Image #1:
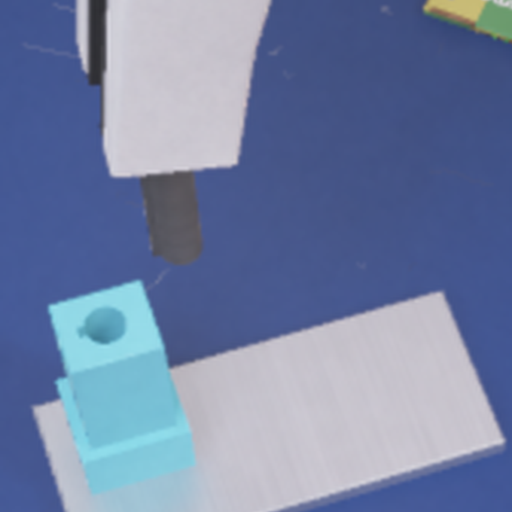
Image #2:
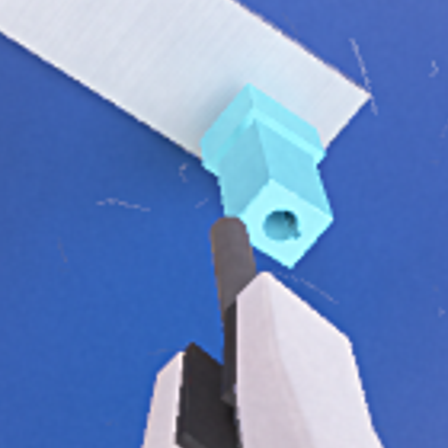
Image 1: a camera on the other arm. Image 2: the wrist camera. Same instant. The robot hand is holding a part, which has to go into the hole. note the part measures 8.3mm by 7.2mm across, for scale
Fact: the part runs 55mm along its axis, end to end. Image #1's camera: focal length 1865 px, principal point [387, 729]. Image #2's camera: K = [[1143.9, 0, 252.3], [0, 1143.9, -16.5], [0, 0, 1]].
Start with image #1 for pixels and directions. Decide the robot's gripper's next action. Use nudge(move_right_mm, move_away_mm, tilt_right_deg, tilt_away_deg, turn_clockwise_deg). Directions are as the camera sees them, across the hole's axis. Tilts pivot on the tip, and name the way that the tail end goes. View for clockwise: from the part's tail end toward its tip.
nudge(-14.5, -2.3, 0, 0, -4)
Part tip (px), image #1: [180, 246]
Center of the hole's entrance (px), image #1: [105, 325]
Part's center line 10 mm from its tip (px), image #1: [175, 208]
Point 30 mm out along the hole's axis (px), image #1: [81, 216]
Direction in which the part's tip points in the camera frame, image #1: [-0.02, 0.35, 0.93]
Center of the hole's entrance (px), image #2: [281, 225]
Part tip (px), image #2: [228, 232]
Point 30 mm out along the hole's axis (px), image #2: [304, 318]
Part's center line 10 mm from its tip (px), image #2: [234, 264]
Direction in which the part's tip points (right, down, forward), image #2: [-0.11, -0.35, 0.93]
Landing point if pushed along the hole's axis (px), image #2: [221, 190]
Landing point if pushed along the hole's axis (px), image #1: [188, 300]
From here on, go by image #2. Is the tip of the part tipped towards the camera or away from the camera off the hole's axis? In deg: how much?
0 degrees
